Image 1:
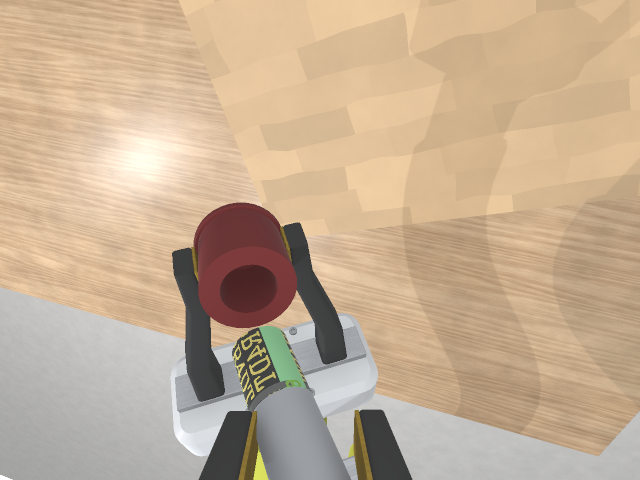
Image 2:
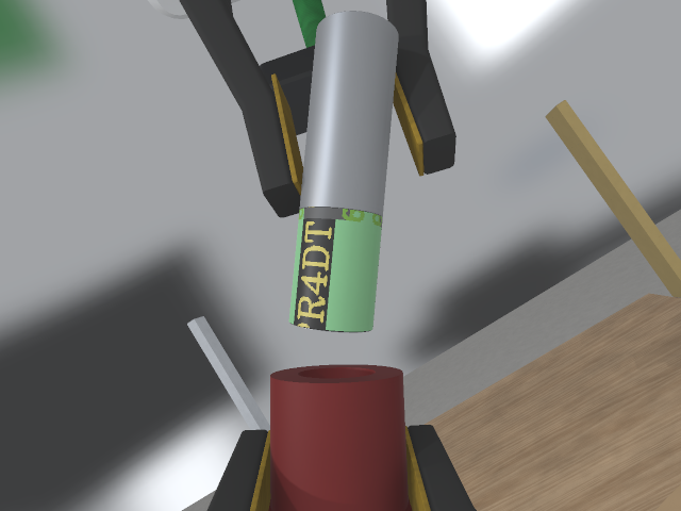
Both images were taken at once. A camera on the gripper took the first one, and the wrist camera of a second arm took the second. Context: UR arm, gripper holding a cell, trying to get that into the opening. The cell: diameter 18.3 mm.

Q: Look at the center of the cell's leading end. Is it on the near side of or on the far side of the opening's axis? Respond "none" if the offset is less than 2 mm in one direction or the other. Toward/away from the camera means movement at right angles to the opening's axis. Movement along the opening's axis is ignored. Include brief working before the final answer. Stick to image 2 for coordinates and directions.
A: Image 2: tip at (330, 326), opening at (336, 372)
Image 1: tip at (259, 346), opening at (249, 289)
Let g be the gap along the axis, d the offset away from image 2's camera, and s the offset to the right in image 2
s ≈ -1.1 mm
In image 2 it looks 9.7 mm out along the axis: 0.99 g + 0.13 d = 9.7
In image 1 it looks 18.9 mm out along the axis: 0.58 g - 0.82 d - 0.04 s = 18.9
Solving: g = 11.7 mm, d = -14.7 mm
So: near side
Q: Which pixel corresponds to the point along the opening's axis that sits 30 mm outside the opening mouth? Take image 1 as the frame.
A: (262, 352)
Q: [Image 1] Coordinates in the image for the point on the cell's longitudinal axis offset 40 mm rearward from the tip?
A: (302, 460)
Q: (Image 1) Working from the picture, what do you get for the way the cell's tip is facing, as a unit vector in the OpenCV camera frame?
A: [-0.38, -0.51, 0.77]
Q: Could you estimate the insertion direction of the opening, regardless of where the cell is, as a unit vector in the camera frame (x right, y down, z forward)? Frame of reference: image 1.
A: [-0.26, -0.46, 0.85]
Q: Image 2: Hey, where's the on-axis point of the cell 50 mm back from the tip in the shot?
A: (351, 100)
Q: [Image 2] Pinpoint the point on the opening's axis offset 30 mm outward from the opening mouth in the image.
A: (333, 252)
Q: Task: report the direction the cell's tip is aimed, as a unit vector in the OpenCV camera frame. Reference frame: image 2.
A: [-0.09, 1.00, -0.03]
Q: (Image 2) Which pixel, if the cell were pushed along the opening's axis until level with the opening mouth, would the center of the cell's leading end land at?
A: (332, 382)
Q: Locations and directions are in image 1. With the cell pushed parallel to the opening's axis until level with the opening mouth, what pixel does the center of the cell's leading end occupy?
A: (255, 323)
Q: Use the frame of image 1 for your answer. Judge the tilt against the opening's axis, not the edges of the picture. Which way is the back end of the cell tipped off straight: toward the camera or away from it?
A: The back end is tipped away from the camera.
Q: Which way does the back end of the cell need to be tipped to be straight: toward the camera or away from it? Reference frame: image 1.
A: The back end needs to be tipped toward the camera.
